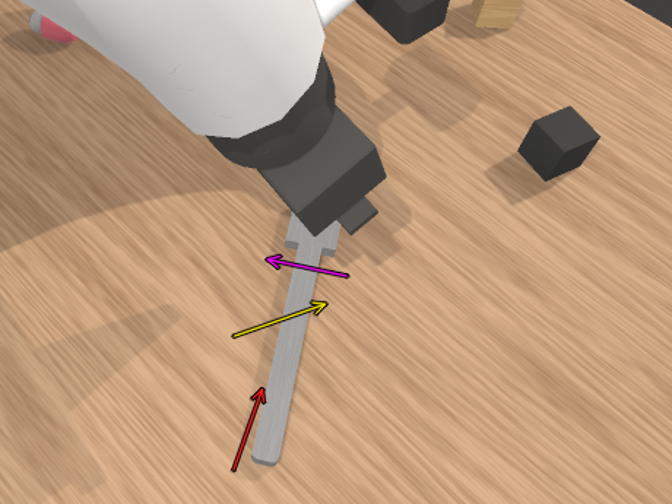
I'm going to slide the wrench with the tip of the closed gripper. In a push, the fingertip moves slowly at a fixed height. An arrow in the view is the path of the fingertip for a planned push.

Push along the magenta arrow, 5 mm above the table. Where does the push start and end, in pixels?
From [347, 275] to [267, 259]

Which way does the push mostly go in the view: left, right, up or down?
left

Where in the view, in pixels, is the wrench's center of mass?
[296, 310]

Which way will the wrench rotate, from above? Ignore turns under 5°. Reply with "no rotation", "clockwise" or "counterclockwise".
counterclockwise
